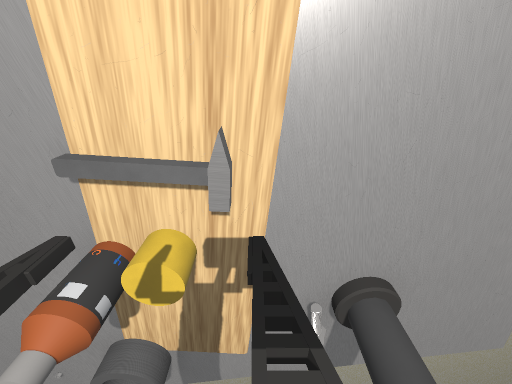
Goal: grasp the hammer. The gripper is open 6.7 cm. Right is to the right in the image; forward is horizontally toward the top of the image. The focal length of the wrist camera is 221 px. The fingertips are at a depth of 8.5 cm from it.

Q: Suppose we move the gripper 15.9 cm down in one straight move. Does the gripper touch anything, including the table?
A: Yes.
